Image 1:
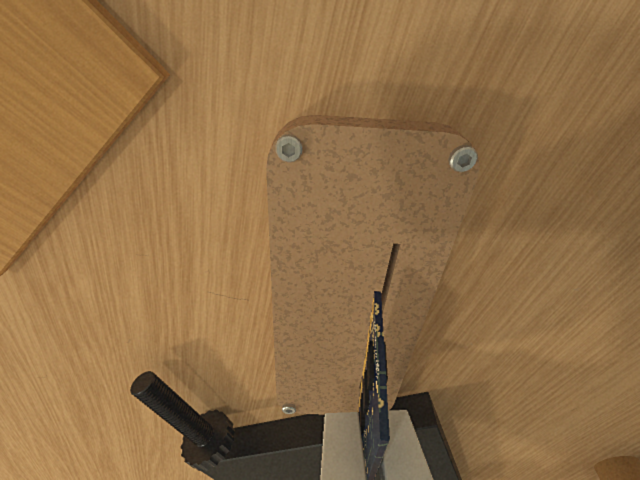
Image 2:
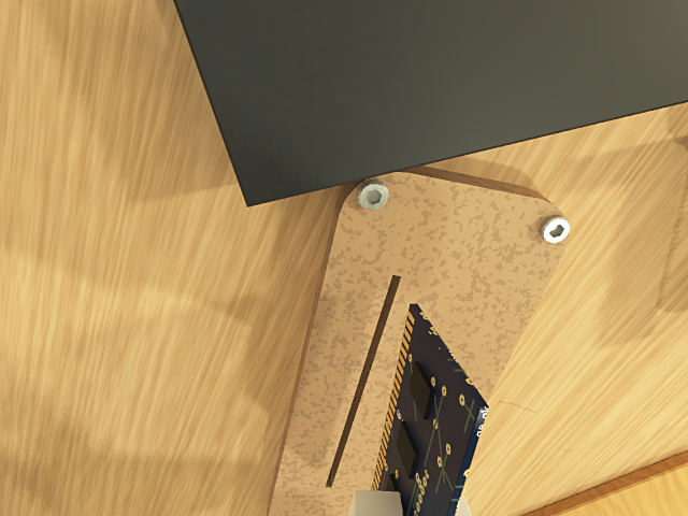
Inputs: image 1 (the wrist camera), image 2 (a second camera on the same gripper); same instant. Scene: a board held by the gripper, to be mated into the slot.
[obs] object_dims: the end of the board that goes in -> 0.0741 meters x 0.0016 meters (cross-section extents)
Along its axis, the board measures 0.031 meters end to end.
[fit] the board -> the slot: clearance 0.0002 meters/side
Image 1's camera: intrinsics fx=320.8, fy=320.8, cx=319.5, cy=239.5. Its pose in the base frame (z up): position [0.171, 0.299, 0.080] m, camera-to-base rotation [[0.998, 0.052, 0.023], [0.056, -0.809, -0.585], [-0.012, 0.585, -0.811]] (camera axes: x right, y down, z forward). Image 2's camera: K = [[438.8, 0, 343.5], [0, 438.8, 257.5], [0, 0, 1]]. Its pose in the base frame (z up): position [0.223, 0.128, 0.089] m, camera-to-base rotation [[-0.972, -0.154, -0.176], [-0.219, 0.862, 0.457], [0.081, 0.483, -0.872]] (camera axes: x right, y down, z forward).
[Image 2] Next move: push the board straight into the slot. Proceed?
No. Tilt the board's tail end 7° left and 5° to the far side, pivoting on its leading end. Roll it 4° clockwise, as seen from its tail end. Shift the board 4.5 mm left and 1.7 mm to the near side. Then push it straight in.
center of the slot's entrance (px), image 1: (375, 330)
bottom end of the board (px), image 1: (366, 365)
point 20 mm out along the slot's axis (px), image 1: (384, 385)
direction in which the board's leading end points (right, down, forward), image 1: [0.09, -0.68, 0.73]
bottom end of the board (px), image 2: (383, 444)
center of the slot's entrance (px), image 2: (357, 397)
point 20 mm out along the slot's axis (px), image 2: (367, 467)
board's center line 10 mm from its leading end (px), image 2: (395, 480)
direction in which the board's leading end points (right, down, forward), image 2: [-0.18, -0.38, 0.91]
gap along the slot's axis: 13.7 mm
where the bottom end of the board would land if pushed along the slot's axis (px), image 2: (375, 399)
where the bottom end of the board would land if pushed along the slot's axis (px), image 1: (361, 329)
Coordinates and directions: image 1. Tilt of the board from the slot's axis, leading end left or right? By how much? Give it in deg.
6° right
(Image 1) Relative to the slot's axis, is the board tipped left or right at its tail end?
left
